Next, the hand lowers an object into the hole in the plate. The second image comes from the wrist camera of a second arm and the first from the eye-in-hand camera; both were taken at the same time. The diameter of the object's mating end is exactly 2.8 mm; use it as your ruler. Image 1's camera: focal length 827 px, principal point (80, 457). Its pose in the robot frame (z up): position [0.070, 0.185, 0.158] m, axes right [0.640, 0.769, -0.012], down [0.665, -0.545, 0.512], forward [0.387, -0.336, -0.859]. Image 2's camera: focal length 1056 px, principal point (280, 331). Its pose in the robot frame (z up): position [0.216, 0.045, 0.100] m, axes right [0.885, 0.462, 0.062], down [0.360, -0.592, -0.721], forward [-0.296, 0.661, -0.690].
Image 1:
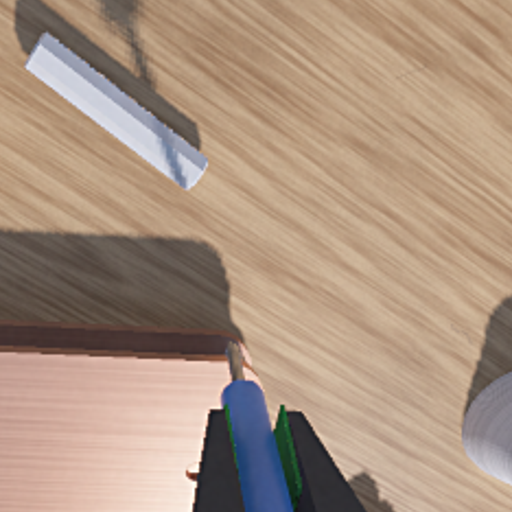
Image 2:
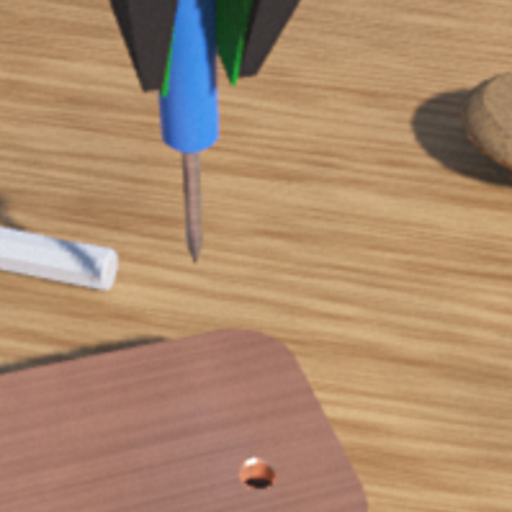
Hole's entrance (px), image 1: (196, 472)
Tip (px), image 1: (230, 341)
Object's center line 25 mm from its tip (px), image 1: (241, 395)
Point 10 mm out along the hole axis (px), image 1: (200, 493)
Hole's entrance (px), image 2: (258, 474)
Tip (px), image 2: (195, 263)
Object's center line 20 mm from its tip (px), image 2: (191, 168)
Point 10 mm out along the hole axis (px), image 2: (261, 429)
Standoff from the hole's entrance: 8.1 mm
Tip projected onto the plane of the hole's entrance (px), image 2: (195, 298)
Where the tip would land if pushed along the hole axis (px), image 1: (225, 328)
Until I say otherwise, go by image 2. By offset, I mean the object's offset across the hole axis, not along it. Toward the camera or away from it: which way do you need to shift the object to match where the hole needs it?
Toward
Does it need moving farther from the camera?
No.
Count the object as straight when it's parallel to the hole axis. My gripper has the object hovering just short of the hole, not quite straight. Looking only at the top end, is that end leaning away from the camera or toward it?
Toward the camera.
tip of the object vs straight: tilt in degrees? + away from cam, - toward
+3°
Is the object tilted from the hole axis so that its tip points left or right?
Right
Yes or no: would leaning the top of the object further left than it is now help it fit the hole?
no
